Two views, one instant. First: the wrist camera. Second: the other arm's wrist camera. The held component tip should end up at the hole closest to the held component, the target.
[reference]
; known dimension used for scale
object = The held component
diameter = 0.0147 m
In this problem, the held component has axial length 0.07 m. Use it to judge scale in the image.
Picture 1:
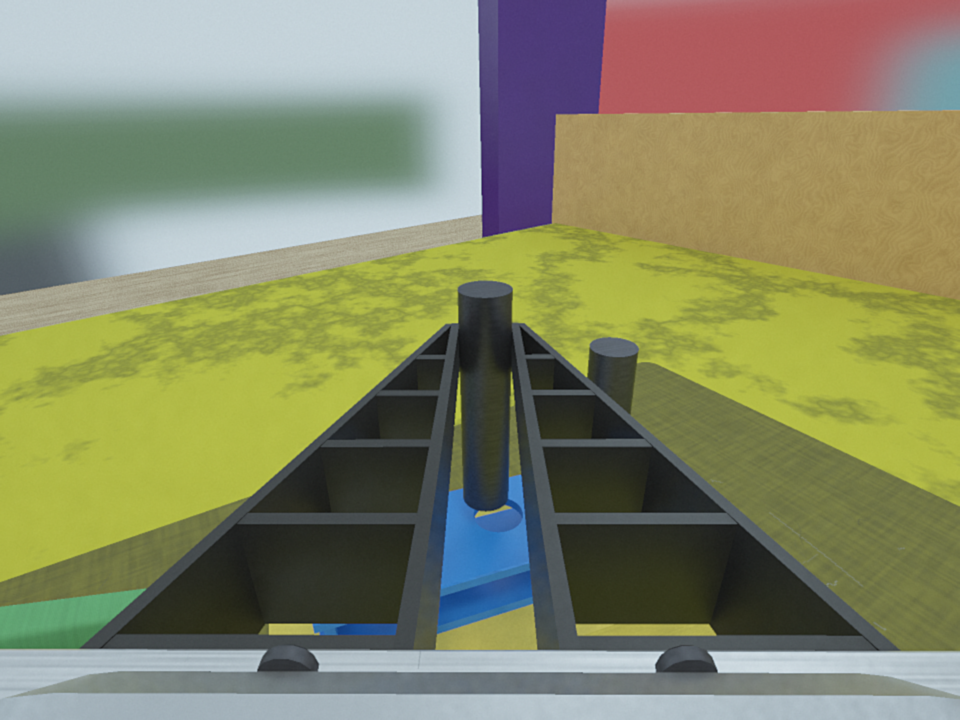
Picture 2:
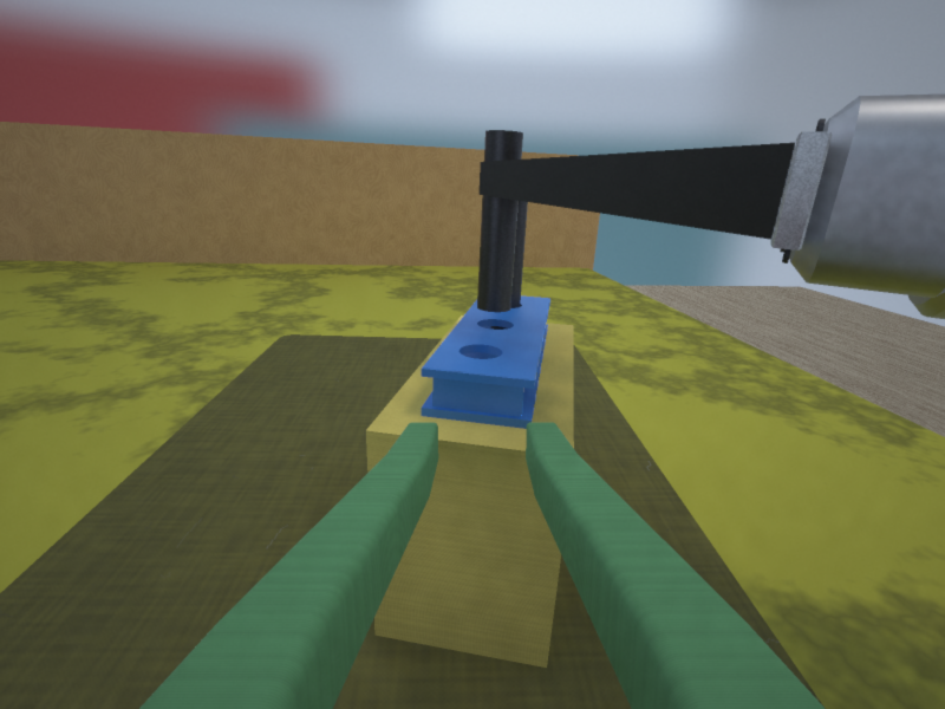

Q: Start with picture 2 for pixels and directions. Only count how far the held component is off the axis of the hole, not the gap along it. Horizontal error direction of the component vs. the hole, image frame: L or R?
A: L

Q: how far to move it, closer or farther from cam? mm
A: farther, 4 mm

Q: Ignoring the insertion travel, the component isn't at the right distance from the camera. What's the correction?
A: Move it farther from the camera.
